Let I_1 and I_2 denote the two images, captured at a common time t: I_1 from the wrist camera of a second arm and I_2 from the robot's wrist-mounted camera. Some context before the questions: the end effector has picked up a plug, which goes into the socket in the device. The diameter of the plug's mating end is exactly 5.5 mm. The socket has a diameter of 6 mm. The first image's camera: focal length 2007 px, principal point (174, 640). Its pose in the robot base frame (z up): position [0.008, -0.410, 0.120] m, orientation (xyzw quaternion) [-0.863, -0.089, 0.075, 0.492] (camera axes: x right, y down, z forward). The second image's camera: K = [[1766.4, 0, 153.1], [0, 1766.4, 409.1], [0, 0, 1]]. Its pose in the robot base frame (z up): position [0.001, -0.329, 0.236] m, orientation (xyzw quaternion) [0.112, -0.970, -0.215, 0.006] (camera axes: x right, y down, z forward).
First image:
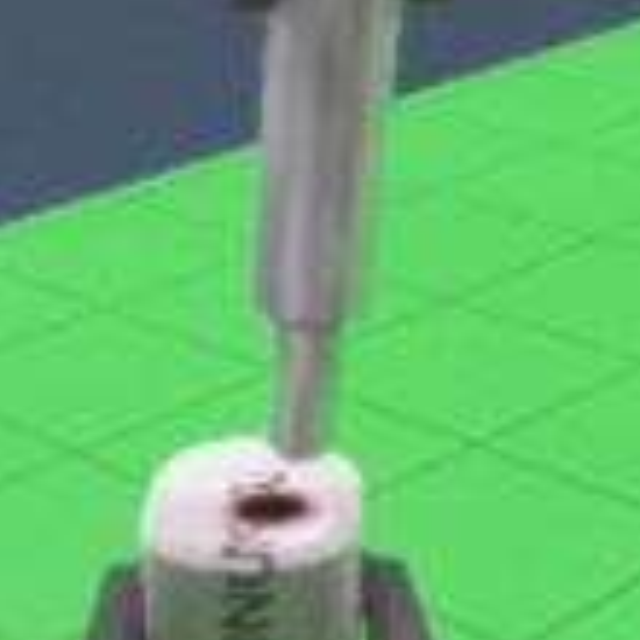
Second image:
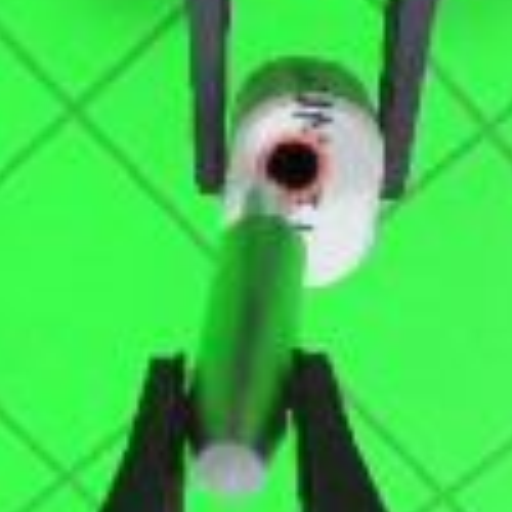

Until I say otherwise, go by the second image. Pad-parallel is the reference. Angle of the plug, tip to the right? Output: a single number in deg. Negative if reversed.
6

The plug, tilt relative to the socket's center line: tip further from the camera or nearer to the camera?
Nearer

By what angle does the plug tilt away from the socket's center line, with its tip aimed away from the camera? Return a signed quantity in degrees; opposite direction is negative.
-9

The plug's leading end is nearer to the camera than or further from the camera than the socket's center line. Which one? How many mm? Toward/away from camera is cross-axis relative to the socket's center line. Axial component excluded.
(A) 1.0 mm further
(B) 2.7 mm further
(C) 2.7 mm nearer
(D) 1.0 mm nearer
B

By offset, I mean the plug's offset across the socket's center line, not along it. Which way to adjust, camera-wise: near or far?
Near.
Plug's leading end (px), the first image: (300, 456)
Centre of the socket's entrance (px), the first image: (270, 509)
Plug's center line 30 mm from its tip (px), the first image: (330, 48)
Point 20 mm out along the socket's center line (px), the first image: (265, 255)
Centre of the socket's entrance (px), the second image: (292, 166)
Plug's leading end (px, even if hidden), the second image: (270, 201)
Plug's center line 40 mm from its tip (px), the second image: (236, 421)
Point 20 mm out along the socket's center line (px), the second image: (299, 230)
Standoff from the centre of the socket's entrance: 3.0 mm
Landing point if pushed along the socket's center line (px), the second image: (269, 192)
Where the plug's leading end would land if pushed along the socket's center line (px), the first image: (300, 492)

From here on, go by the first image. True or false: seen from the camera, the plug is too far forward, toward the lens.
False
